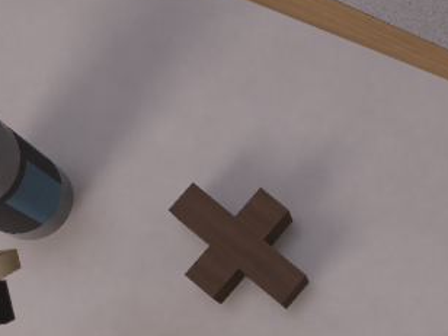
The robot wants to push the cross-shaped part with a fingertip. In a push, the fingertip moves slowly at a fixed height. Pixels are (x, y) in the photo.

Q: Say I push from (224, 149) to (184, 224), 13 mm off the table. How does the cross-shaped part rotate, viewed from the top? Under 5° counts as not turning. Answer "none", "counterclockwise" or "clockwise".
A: counterclockwise
